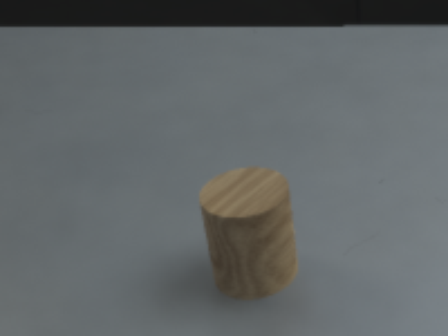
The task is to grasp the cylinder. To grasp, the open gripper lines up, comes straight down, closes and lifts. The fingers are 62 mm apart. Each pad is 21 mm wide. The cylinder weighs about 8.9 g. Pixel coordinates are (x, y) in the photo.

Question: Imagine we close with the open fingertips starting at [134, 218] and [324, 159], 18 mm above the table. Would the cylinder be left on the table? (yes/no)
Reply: yes
